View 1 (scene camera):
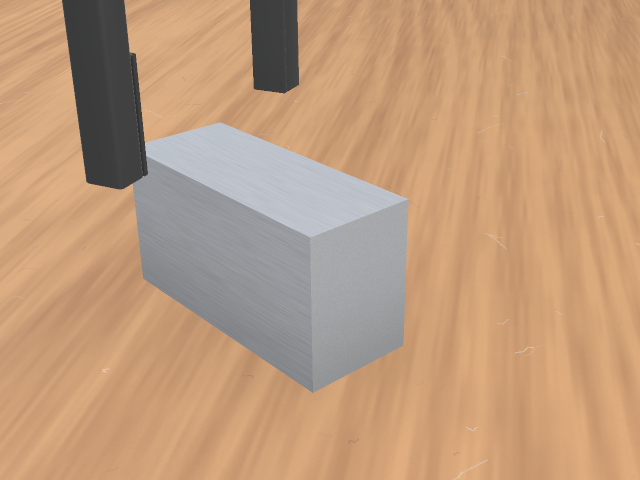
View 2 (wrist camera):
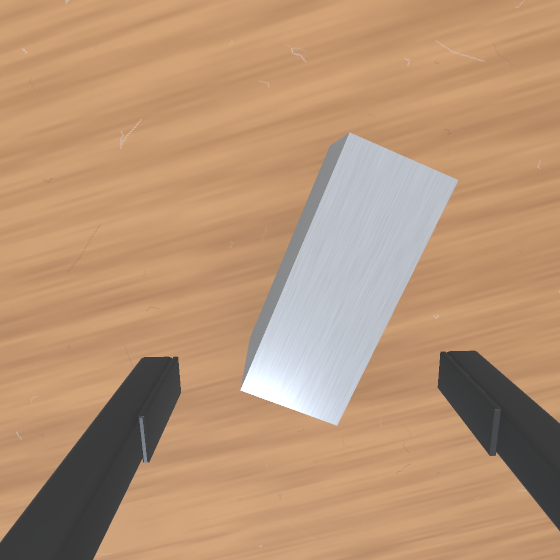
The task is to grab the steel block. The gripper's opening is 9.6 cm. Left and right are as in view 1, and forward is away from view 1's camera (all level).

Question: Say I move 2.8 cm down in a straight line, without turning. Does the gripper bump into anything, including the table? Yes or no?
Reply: No
